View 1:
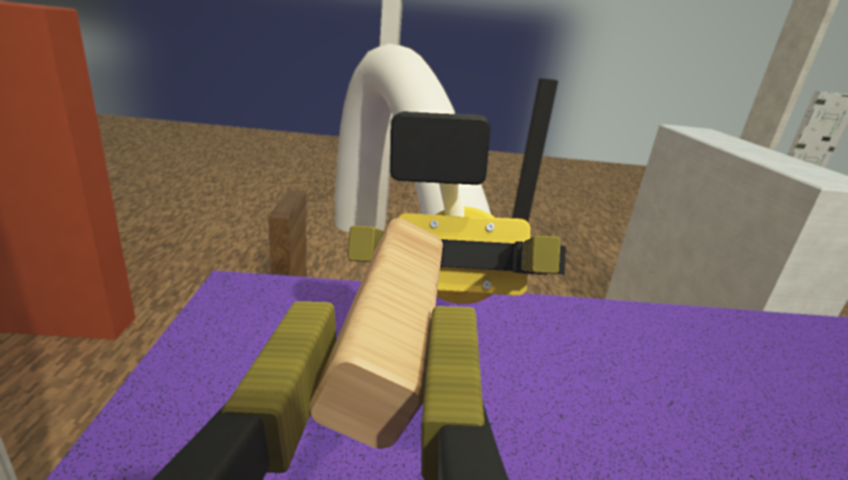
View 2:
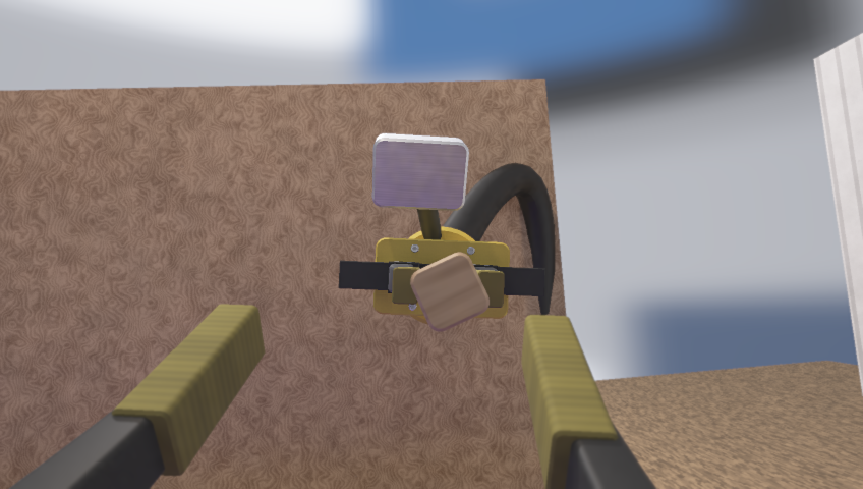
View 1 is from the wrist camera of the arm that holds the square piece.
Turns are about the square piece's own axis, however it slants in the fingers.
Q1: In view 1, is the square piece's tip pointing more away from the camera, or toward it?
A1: away
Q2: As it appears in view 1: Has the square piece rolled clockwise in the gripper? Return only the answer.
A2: yes
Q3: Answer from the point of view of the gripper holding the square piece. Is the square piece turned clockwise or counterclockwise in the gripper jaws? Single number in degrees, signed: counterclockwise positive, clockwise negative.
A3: -27
